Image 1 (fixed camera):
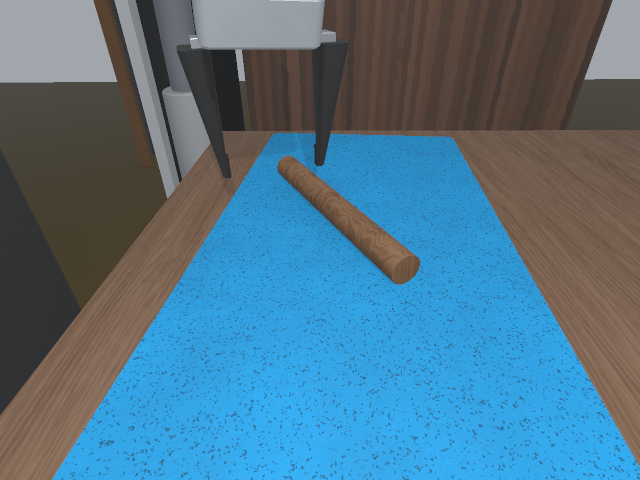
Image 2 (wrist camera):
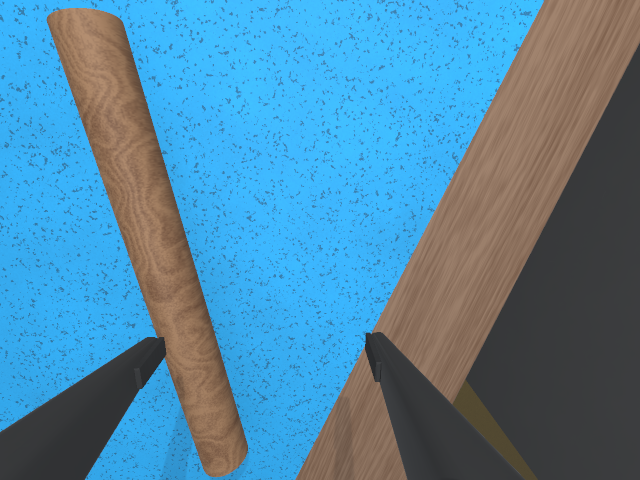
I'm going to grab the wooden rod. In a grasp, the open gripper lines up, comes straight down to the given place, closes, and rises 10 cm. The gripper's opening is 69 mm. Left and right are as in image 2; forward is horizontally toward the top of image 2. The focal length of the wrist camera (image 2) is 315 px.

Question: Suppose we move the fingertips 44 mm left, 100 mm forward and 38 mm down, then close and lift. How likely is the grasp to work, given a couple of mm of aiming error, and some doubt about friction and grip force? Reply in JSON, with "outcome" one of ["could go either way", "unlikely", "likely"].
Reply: {"outcome": "likely"}
